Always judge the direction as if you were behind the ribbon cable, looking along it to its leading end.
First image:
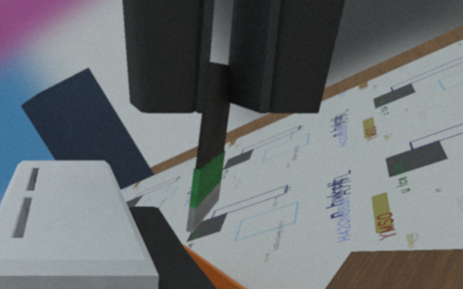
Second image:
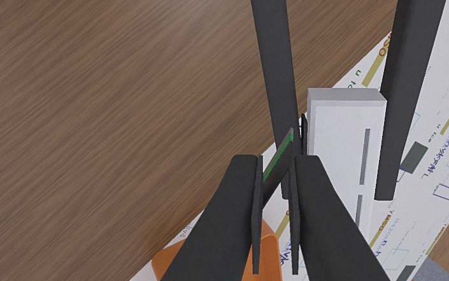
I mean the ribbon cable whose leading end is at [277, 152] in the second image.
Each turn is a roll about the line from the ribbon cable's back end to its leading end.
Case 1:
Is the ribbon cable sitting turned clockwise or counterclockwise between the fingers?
Clockwise

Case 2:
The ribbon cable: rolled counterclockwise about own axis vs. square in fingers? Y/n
No
